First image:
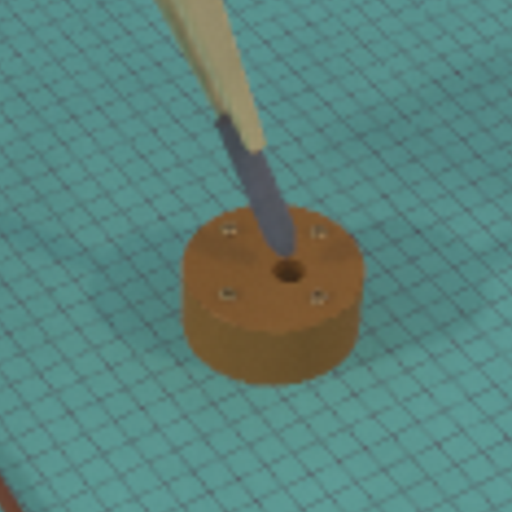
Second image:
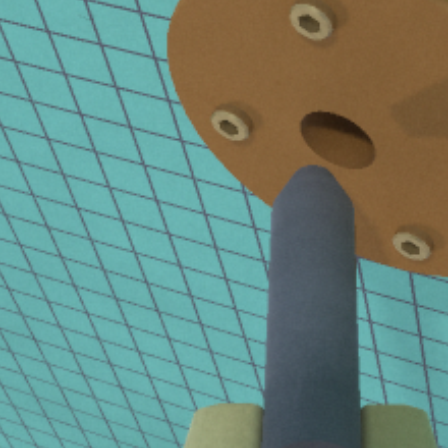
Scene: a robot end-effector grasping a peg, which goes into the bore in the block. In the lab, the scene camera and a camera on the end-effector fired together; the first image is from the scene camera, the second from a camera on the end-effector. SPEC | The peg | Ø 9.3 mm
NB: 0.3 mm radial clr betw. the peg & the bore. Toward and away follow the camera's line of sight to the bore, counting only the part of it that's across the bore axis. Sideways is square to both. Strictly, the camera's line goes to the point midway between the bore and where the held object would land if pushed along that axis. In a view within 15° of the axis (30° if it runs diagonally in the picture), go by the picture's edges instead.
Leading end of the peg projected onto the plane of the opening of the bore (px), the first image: (287, 271)
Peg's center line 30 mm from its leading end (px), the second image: (312, 372)
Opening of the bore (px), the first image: (289, 270)
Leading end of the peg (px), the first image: (288, 252)

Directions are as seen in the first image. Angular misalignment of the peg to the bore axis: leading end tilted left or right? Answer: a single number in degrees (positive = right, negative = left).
24

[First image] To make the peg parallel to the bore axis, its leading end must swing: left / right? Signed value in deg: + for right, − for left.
-24

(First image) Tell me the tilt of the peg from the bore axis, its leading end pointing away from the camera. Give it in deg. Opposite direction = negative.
-16

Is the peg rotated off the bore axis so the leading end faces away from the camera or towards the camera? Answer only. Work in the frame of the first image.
Towards
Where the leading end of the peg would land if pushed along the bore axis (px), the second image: (338, 137)
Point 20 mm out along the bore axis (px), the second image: (263, 270)
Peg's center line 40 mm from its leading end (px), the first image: (234, 126)
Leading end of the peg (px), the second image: (313, 181)
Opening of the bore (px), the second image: (337, 140)

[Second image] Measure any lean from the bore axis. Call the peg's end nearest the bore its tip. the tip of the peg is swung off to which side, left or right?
left

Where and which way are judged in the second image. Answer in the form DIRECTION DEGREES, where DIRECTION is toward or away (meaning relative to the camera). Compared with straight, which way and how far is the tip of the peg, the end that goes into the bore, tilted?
away 23

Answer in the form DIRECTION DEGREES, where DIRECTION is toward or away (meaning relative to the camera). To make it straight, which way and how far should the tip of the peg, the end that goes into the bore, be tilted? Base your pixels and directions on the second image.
toward 23
